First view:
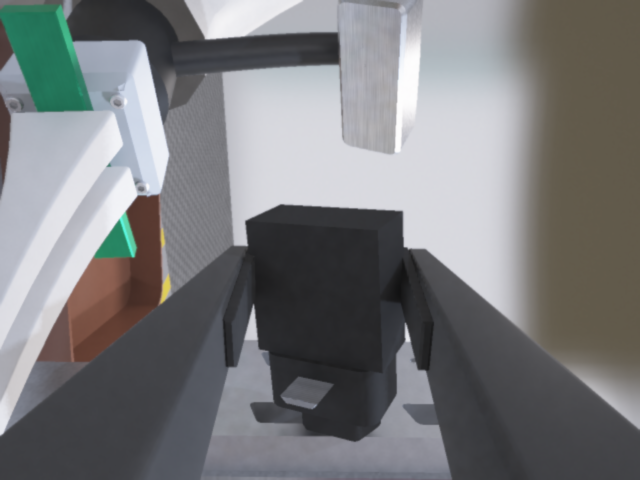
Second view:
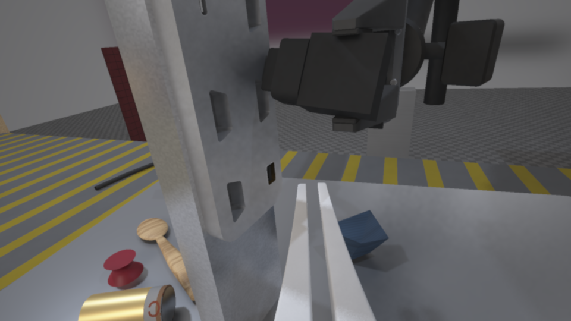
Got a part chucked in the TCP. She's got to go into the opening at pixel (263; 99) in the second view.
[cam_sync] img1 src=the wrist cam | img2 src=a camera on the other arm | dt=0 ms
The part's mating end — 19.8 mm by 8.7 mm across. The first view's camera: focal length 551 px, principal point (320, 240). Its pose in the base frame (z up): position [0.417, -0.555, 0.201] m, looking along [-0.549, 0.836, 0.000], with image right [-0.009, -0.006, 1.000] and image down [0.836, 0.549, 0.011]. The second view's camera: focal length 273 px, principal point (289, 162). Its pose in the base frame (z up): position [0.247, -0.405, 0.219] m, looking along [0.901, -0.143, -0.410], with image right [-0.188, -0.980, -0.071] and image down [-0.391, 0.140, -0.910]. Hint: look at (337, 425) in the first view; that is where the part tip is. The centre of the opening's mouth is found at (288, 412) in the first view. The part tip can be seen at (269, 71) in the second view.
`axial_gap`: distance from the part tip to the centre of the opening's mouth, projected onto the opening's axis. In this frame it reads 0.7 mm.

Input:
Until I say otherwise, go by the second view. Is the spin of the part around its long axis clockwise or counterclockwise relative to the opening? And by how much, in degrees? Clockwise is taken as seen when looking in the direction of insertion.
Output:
26 deg clockwise

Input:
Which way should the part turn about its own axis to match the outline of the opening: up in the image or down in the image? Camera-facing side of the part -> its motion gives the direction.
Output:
down

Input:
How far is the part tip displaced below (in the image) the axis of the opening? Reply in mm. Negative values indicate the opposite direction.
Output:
-13

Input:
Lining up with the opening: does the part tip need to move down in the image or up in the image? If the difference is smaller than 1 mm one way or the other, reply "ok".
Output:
down

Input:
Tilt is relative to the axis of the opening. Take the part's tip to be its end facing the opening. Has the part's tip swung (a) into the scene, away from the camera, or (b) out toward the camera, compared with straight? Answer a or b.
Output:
b

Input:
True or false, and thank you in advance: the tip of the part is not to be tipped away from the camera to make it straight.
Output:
False

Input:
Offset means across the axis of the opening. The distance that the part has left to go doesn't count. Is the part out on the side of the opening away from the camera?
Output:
Yes

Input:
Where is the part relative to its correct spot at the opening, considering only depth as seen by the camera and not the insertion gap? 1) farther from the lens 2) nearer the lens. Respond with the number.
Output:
1

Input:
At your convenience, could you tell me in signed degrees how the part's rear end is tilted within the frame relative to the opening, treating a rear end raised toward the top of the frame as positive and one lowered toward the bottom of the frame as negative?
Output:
-4°

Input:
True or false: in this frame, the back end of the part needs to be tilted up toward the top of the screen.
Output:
True
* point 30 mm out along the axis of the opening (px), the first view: (287, 301)
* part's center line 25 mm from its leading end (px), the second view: (318, 75)
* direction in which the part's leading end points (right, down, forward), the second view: [-0.88, -0.21, 0.43]
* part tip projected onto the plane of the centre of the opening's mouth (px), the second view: (268, 71)
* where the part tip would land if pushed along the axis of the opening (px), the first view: (337, 428)

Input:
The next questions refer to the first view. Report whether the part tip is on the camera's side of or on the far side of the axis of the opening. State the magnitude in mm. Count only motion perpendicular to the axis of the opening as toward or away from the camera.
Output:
7 mm to the camera's side
